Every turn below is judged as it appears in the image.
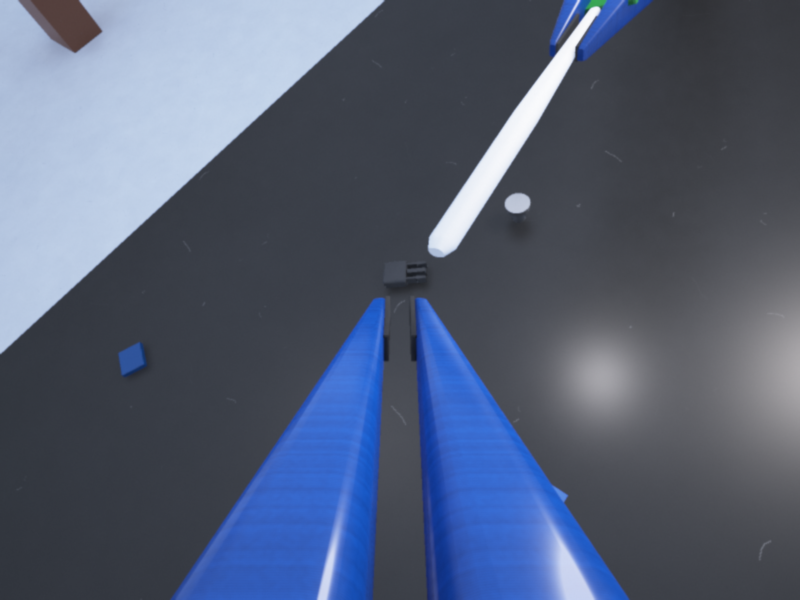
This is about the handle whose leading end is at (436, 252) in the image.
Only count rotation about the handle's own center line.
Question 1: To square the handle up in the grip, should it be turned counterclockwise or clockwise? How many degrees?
21 deg clockwise
